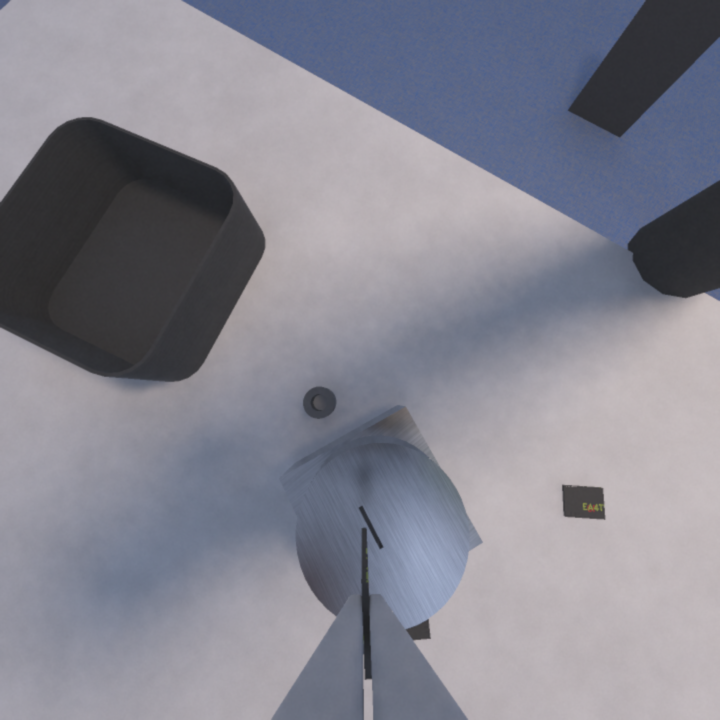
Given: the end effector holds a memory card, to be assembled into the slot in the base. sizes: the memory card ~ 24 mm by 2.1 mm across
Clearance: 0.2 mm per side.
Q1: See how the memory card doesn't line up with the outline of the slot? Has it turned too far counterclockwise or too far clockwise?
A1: clockwise
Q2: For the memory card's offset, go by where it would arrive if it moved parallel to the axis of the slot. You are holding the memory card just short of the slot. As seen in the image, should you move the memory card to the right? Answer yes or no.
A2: Yes
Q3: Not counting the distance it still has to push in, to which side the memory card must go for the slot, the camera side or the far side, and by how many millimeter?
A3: To the far side, 6.4 mm.
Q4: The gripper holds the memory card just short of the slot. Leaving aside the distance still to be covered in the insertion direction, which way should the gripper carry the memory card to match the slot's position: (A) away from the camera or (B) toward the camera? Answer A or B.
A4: A
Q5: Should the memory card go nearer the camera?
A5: No
